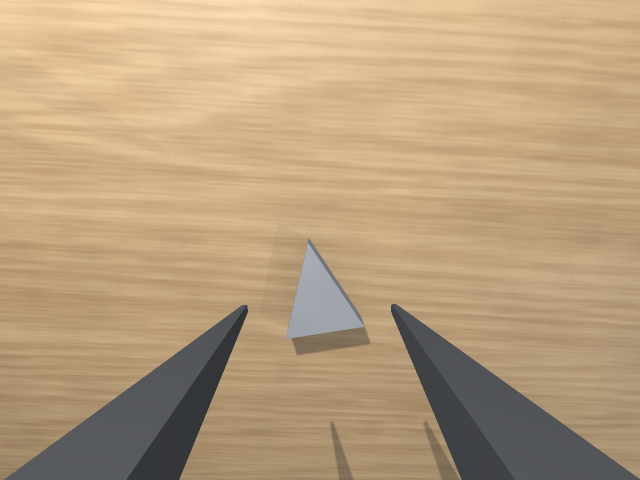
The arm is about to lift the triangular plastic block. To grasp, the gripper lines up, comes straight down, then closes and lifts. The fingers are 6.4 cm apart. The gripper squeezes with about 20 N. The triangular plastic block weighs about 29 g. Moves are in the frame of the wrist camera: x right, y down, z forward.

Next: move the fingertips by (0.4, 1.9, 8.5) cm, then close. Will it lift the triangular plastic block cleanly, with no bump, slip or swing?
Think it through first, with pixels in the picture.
Open fingertips: (282, 306) and (368, 305)
Their height above the table: 0.9 cm
Way in: clear.
The fingers overlap it by 0.6 cm from their tips.
Width at the pads: 4.5 cm
Once gripped, the pads press on it about 25° from head-on.
Weight: about 29 g
Center of mass: (319, 299), 0.5 cm horizontally from the middle of where it's gripped
The pads can hold that.
Answer: Yes.

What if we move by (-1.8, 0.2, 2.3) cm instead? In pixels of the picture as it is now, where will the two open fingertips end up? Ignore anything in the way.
(224, 300) and (345, 300)

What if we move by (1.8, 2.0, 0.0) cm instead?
(287, 353) and (431, 352)

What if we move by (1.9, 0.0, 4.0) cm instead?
(297, 291) and (406, 291)

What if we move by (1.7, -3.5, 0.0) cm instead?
(286, 228) and (430, 228)
